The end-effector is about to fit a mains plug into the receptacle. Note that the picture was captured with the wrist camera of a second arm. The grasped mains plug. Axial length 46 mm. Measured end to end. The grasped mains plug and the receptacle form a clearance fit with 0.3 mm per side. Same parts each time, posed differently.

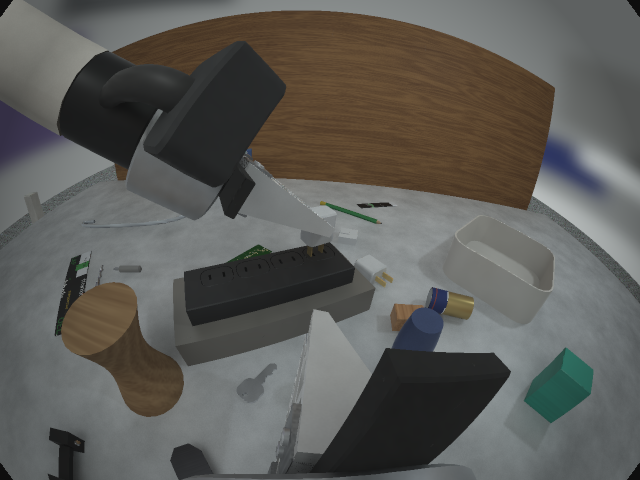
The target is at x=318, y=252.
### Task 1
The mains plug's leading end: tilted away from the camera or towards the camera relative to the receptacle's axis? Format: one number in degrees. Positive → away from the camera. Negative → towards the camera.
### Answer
2

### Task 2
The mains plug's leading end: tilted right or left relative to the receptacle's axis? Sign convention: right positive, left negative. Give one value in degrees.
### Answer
-3
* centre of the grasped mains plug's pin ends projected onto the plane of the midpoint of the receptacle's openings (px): x=314, y=253

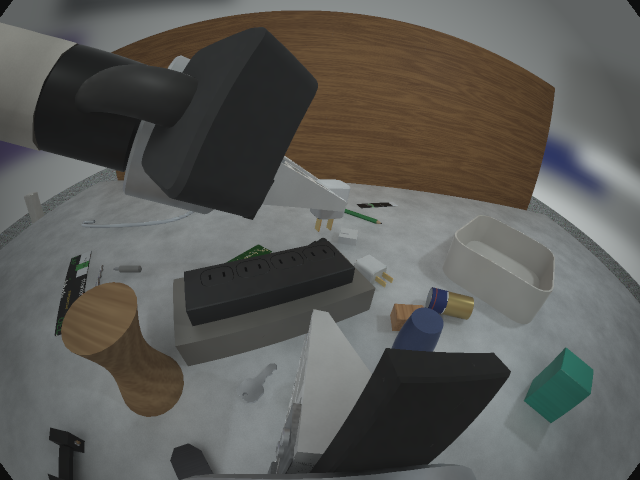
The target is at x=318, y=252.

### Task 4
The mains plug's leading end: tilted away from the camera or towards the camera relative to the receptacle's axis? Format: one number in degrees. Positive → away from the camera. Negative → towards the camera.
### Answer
-1

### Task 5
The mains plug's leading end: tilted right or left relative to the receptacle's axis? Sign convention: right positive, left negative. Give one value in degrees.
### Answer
-7
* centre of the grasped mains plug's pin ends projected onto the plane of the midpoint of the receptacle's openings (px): x=320, y=253

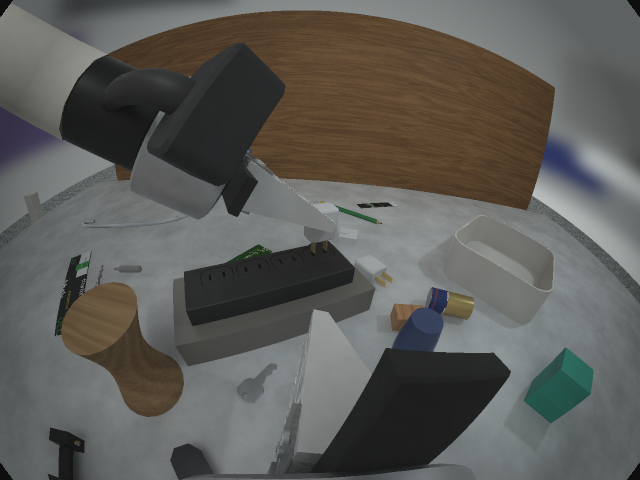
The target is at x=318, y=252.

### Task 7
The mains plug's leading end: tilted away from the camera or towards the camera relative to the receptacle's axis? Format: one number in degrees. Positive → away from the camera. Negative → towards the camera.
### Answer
0

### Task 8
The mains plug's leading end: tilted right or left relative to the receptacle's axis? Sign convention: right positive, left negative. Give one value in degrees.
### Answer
0
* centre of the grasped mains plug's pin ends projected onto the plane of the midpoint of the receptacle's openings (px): x=318, y=252

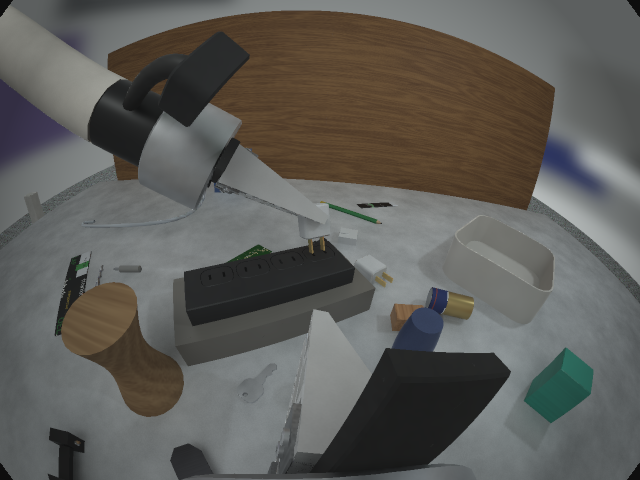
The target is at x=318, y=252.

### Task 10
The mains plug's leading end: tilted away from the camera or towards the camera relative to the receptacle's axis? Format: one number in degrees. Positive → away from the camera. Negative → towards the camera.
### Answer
-17

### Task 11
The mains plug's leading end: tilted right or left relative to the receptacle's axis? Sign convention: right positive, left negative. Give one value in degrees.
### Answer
10
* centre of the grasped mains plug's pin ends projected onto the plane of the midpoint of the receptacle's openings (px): x=317, y=252

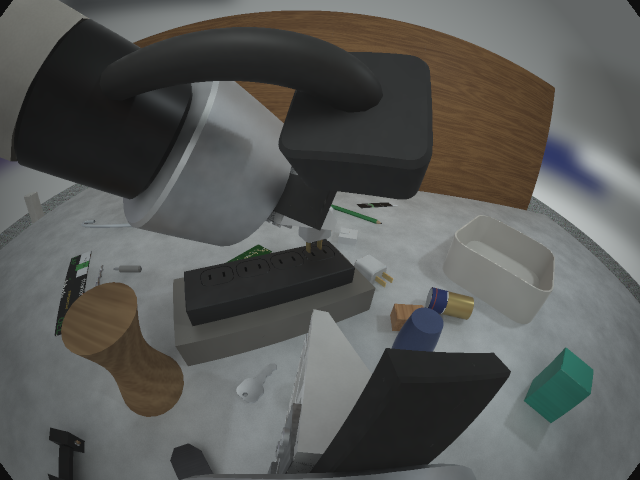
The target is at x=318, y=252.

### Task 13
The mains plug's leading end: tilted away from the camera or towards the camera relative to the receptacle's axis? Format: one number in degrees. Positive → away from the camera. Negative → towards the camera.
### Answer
0

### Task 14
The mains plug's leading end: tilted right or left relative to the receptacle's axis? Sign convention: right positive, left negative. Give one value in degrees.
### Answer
0
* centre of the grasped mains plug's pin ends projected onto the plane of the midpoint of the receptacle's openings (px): x=313, y=251

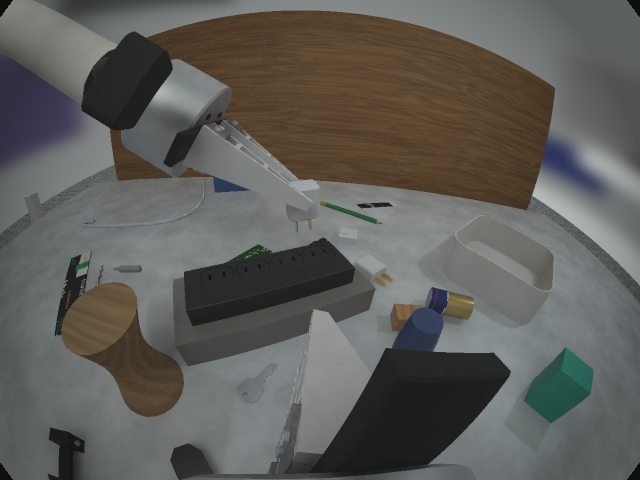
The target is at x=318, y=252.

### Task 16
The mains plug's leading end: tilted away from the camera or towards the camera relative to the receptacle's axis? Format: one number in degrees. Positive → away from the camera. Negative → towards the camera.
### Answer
5

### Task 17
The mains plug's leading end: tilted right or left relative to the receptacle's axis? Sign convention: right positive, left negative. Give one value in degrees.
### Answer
3
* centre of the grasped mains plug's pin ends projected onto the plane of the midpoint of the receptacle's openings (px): x=302, y=250

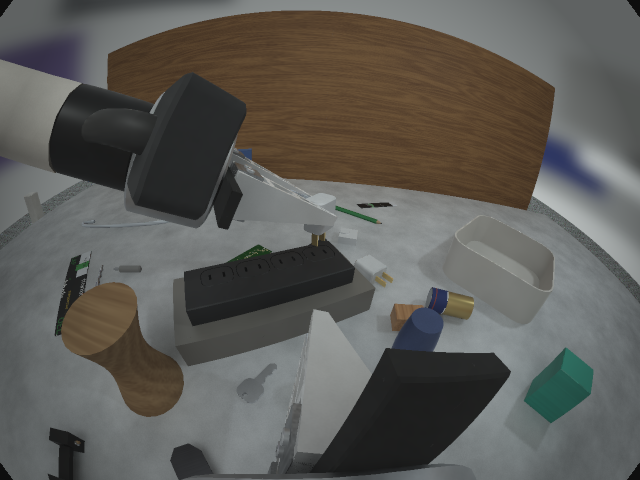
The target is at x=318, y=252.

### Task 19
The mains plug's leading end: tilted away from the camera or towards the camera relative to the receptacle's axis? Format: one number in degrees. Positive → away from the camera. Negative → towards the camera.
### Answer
-2

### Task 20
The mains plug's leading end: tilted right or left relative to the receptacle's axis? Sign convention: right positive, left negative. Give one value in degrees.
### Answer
1
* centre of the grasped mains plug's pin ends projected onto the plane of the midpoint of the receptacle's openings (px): x=317, y=251

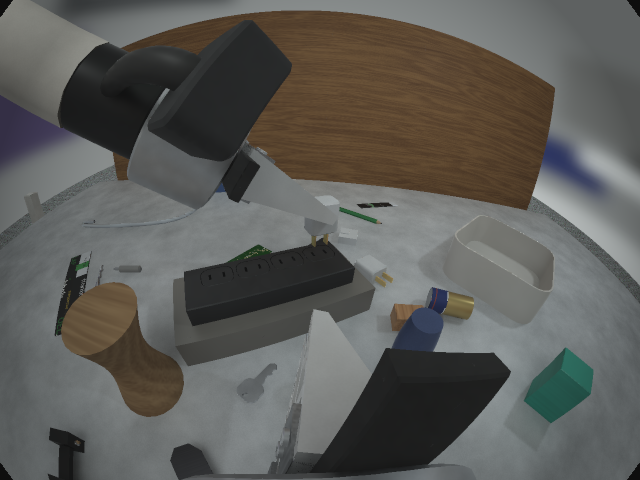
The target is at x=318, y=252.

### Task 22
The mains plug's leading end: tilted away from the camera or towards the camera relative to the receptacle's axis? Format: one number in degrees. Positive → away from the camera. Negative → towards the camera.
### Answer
0

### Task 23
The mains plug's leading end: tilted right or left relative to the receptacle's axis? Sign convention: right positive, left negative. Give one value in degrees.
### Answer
0
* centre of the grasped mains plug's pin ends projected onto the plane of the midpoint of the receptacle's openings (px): x=318, y=252
